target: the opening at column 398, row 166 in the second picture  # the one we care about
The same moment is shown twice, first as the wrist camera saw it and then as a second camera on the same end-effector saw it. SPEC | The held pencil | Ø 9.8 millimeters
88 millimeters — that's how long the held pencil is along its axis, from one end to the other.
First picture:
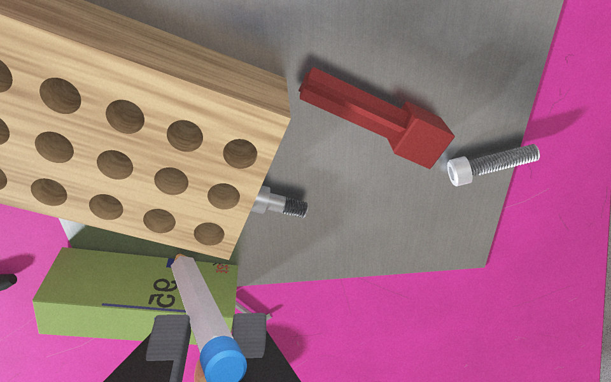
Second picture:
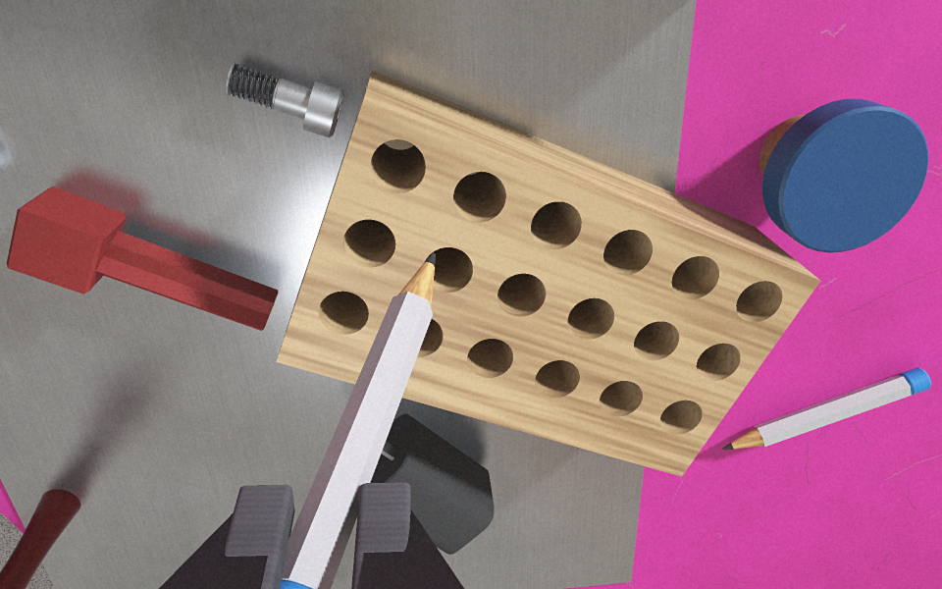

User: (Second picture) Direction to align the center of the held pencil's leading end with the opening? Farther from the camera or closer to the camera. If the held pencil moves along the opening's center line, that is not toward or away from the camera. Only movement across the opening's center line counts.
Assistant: closer

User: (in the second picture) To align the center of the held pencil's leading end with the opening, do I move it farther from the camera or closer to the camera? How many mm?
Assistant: closer, 13.2 mm

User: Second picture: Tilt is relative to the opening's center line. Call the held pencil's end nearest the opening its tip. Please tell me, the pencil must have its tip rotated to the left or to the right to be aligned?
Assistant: To the left.

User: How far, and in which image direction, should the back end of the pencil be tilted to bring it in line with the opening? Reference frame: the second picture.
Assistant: 18° to the right

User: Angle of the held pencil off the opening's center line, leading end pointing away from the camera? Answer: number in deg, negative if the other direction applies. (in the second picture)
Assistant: -24
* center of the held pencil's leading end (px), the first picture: [178, 254]
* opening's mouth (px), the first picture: [209, 234]
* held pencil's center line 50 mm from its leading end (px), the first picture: [199, 304]
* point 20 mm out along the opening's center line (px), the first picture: [204, 263]
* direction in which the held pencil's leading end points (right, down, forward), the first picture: [-0.39, -0.19, 0.90]
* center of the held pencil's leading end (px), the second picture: [433, 254]
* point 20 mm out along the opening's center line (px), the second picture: [397, 191]
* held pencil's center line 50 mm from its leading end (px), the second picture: [360, 437]
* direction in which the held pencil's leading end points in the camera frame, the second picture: [0.25, -0.75, 0.61]
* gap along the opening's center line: 27.7 mm
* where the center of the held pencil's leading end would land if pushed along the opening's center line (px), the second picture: [430, 213]
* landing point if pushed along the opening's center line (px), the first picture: [188, 212]
